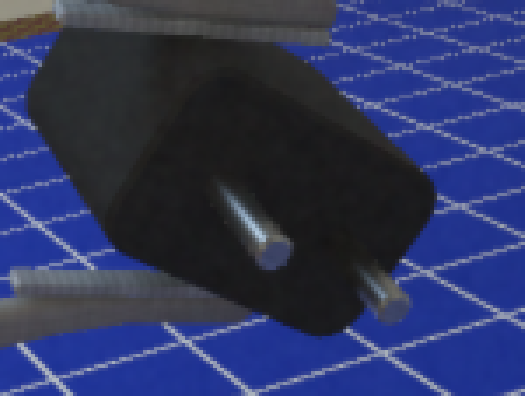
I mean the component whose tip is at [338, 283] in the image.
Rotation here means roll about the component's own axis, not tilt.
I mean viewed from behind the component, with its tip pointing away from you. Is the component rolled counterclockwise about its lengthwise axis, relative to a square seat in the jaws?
yes
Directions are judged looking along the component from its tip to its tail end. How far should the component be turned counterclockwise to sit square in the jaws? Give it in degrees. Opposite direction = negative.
23.4
